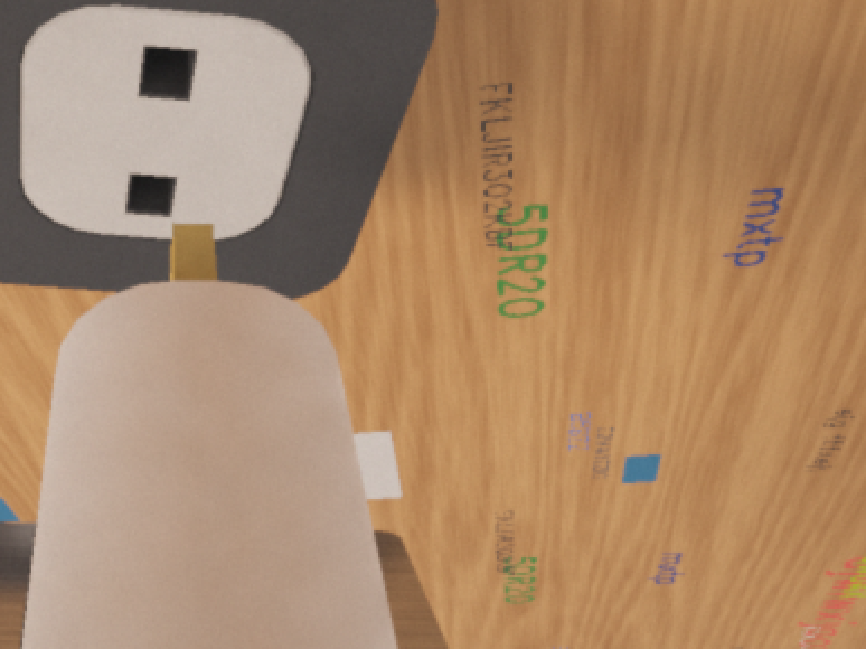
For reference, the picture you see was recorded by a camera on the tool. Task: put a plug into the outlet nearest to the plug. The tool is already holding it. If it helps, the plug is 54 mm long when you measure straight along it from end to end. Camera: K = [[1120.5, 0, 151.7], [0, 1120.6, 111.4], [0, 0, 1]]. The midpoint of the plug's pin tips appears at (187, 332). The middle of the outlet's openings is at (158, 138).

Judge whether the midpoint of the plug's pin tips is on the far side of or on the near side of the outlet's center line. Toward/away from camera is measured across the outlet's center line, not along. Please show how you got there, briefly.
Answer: Tip at (187, 332), outlet at (158, 138)
Gap along the axis ≈ 24.4 mm
Pushed straight in, it lands at (190, 154)
Its miss has a component of 15.2 px to the far side
Scale that way ≈ 5.46 px/mm
Offset = 15.2 / 5.46 = 2.8 mm
So: far side
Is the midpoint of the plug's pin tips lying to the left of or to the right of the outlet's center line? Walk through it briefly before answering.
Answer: Tip at (187, 332), outlet at (158, 138)
Gap along the axis ≈ 24.4 mm
Pushed straight in, it lands at (190, 154)
Its miss has a component of 32.2 px right
Scale that way ≈ 8.42 px/mm
Offset = 32.2 / 8.42 = 3.8 mm
So: right
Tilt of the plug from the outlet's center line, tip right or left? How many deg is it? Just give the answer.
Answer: 1 degree left
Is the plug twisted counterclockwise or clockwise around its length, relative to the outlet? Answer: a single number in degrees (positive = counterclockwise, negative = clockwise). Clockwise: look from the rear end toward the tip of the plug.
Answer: 4
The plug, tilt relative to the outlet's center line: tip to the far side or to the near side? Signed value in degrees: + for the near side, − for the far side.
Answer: -19
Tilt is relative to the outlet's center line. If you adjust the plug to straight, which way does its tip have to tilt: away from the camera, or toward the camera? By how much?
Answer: Toward the camera, 19 degrees
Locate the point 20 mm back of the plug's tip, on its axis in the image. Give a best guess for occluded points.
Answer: (191, 478)
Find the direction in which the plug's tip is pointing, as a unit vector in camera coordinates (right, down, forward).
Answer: [0.01, -0.48, 0.88]
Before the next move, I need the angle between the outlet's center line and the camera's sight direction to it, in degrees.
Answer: 49
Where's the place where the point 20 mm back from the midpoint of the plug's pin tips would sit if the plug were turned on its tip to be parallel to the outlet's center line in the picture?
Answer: (183, 520)
